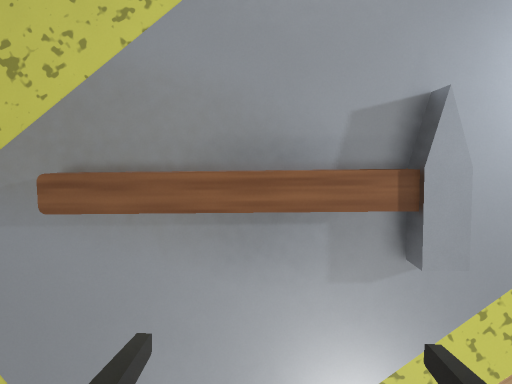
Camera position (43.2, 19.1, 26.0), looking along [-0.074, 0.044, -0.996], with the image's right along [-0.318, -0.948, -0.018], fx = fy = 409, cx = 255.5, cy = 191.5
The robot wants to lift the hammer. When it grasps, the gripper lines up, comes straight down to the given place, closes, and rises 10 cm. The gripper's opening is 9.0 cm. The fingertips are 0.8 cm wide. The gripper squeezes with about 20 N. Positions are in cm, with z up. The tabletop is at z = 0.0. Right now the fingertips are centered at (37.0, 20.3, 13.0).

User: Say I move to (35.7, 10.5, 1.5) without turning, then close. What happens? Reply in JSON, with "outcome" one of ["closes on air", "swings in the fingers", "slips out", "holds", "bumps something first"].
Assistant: {"outcome": "holds"}

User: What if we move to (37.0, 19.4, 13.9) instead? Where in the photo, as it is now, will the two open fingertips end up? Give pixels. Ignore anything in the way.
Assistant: (171, 347) and (465, 358)
